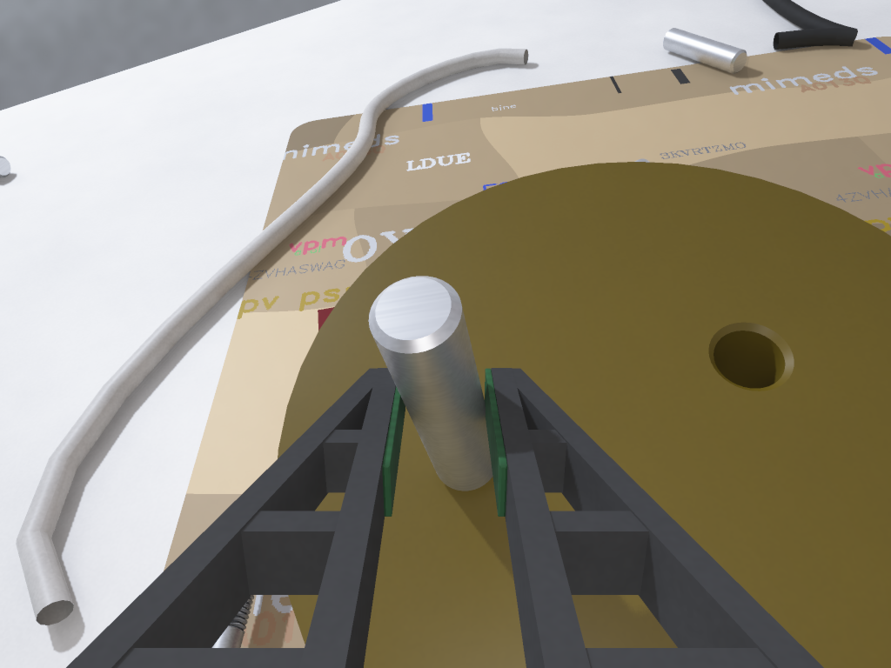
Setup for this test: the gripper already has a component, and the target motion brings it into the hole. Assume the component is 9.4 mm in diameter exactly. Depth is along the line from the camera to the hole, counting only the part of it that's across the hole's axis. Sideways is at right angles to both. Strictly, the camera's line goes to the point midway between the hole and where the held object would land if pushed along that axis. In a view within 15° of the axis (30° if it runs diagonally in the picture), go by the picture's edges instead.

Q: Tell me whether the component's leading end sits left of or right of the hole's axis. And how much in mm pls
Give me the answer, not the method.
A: 36.3 mm left

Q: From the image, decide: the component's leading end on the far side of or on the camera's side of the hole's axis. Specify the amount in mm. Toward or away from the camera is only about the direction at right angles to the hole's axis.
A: 30.5 mm to the camera's side

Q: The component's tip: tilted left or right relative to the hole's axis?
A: Right

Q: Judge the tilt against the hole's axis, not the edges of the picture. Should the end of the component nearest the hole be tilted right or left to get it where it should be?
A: left

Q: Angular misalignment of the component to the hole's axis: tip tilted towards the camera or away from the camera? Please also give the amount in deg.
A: 0.2° towards

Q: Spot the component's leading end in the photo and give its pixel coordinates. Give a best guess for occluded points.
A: [466, 462]

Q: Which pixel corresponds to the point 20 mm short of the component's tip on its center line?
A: [444, 399]

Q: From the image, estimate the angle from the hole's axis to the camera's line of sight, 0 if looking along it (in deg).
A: 35.3

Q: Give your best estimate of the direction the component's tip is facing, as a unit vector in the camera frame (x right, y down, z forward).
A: [0.16, 0.54, 0.83]

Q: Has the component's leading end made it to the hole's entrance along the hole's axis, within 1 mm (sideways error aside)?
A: Yes

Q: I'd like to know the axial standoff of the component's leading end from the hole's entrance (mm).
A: 0.4

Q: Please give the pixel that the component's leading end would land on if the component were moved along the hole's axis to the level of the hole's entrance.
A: [467, 463]

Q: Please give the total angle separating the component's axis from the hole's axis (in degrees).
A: 3.5
